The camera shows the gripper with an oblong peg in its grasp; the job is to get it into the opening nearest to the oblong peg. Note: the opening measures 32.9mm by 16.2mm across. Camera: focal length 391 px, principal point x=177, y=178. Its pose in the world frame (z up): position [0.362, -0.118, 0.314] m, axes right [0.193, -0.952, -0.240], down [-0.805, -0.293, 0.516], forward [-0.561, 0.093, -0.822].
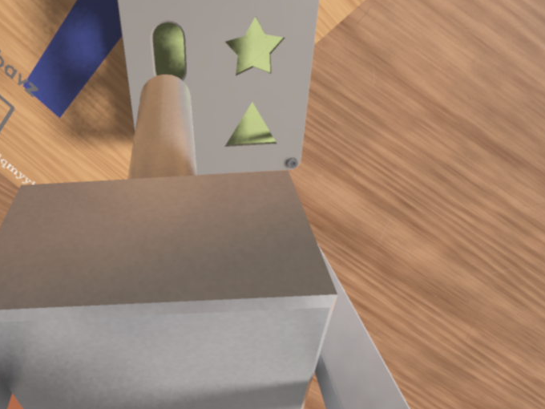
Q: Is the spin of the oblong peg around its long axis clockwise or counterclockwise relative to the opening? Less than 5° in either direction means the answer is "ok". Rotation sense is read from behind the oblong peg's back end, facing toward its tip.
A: ok
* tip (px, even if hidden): x=167, y=120
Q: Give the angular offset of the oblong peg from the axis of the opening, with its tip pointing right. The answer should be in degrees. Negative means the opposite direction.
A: 0
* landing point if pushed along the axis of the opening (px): x=170, y=53
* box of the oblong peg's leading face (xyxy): [143, 76, 190, 159]
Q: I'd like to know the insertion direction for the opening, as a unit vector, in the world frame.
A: [-0.06, 0.24, -0.97]
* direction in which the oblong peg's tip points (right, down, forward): [-0.01, -0.60, 0.80]
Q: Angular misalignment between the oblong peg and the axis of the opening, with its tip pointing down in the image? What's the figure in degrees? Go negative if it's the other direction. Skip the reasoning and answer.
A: -6
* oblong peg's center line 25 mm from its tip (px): x=166, y=164
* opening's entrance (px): x=168, y=55
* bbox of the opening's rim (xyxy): [152, 22, 185, 85]
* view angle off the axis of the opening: 14°
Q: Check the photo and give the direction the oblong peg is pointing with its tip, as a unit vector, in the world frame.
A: [0.04, 0.26, -0.96]
